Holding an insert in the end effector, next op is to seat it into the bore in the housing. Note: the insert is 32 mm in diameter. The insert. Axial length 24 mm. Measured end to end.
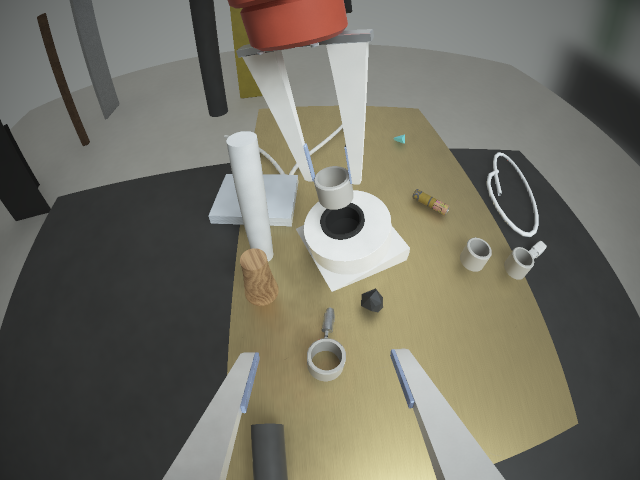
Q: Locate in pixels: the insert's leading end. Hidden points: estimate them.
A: (336, 196)
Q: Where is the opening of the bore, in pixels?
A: (342, 218)
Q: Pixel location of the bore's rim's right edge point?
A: (359, 214)
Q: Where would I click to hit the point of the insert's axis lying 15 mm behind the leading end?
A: (333, 184)
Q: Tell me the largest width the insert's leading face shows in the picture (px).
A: 35
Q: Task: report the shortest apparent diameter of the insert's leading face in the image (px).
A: 24
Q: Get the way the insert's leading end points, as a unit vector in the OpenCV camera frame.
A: [0.20, 0.61, 0.77]
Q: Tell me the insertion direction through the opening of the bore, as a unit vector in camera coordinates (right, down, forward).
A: [0.22, 0.55, 0.81]
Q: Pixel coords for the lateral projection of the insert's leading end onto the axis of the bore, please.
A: (335, 192)
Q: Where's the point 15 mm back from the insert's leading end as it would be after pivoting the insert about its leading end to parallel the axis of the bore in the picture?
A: (333, 185)
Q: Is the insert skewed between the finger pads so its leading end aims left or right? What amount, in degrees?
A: 0°
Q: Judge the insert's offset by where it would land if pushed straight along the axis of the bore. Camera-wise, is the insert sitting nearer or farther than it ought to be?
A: nearer
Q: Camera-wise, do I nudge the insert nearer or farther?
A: farther
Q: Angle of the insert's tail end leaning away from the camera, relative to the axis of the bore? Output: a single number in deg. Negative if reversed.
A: 4
